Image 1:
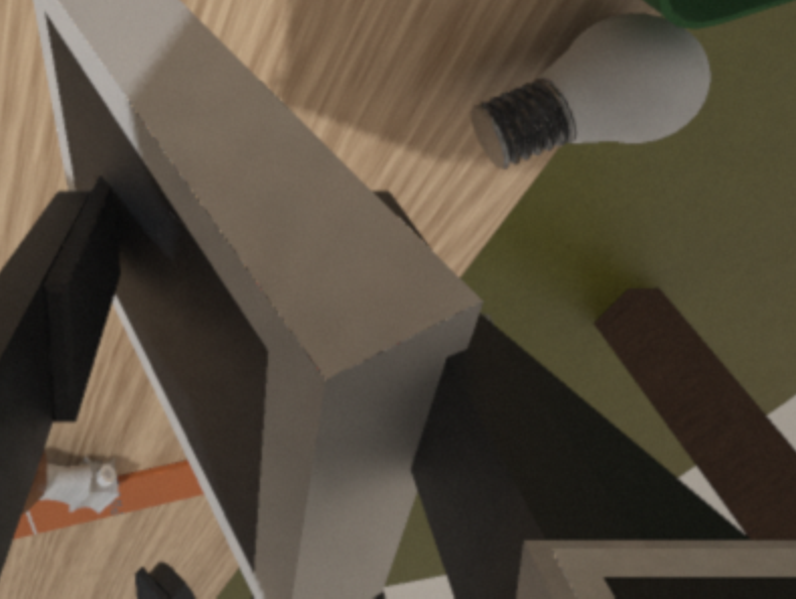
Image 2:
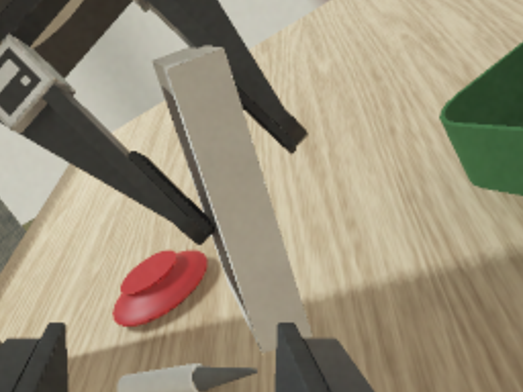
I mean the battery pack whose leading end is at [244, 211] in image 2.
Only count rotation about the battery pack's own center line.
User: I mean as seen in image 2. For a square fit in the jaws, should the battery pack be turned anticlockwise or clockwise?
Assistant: anticlockwise
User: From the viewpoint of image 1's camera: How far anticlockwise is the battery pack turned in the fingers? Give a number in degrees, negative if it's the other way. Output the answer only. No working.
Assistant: 28
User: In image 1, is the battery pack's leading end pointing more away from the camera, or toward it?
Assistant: away
